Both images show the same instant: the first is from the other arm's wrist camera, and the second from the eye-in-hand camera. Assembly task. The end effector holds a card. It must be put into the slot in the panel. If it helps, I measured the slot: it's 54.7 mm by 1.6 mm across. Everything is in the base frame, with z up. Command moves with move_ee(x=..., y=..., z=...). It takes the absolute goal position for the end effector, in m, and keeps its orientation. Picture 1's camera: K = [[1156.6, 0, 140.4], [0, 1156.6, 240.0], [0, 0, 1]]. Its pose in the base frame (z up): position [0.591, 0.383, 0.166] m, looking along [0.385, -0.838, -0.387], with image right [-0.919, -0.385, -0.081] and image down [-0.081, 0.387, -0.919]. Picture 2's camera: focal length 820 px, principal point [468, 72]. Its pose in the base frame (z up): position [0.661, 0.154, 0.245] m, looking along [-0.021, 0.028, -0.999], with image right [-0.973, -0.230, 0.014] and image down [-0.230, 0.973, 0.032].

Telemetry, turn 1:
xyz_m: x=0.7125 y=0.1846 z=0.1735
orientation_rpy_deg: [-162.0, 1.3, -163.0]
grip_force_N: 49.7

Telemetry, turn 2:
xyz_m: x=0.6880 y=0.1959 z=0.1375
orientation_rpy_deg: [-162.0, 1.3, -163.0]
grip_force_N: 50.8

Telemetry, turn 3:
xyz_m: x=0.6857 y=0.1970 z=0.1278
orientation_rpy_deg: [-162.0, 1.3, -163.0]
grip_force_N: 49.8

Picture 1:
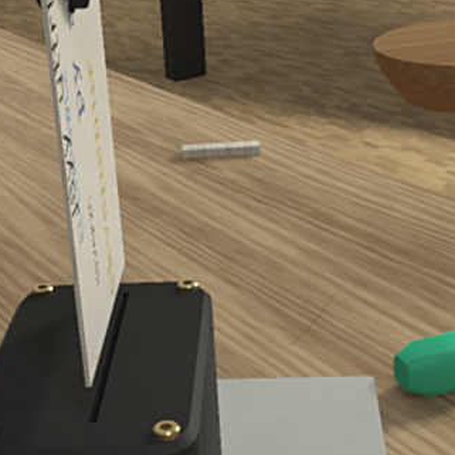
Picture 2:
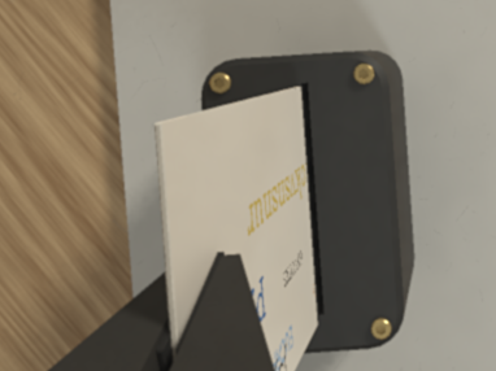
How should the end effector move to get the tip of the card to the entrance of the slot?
move_ee(x=0.6858, y=0.1967, z=0.1205)
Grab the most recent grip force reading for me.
49.8 N
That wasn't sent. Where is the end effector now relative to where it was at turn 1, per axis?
x=-0.0268 y=0.0124 z=-0.0457
